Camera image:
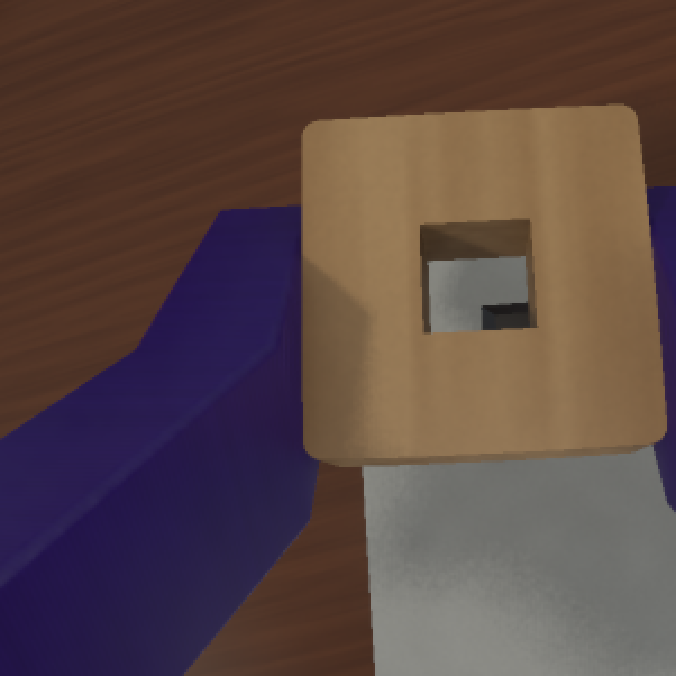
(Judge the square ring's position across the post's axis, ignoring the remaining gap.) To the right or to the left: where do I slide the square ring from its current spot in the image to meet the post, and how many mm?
To the right, 3.5 mm
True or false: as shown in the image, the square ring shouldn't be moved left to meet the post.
True
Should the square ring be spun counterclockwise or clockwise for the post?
Counterclockwise
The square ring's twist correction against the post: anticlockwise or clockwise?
The twist correction is anticlockwise.
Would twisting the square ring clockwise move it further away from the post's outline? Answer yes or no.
Yes
